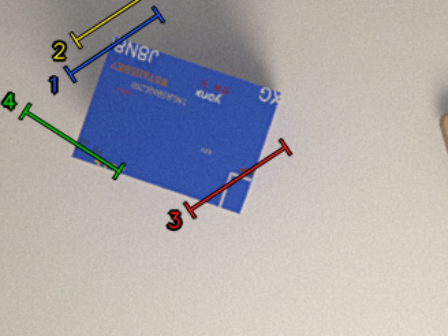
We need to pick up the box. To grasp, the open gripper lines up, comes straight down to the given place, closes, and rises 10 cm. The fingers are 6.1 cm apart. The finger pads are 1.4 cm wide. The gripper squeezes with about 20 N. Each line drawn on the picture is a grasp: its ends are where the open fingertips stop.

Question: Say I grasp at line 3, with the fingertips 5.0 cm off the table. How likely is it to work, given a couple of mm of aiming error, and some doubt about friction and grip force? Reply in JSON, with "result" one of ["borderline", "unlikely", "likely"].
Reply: {"result": "unlikely"}
